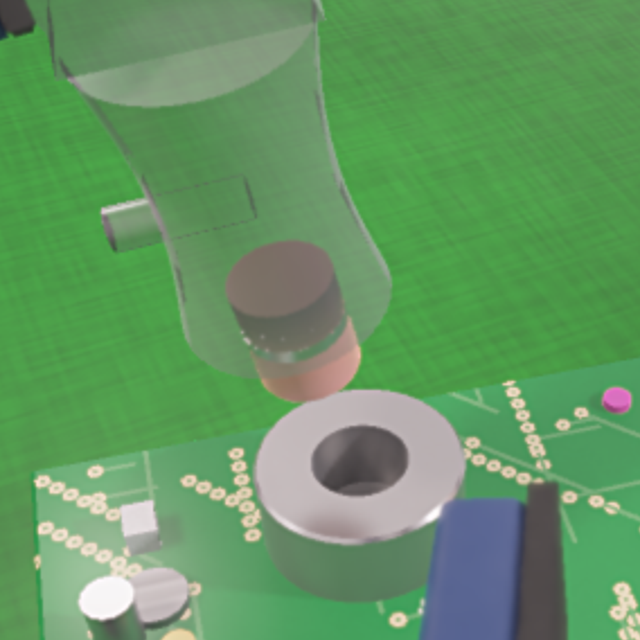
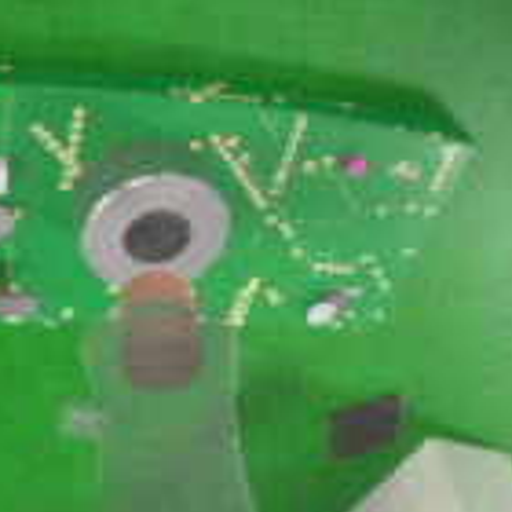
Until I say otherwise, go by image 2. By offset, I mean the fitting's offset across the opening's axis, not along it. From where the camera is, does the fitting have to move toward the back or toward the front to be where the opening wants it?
back
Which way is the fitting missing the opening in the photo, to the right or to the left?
It's missing it to the left.
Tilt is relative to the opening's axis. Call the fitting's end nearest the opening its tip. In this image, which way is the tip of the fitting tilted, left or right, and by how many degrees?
Right, 9 degrees
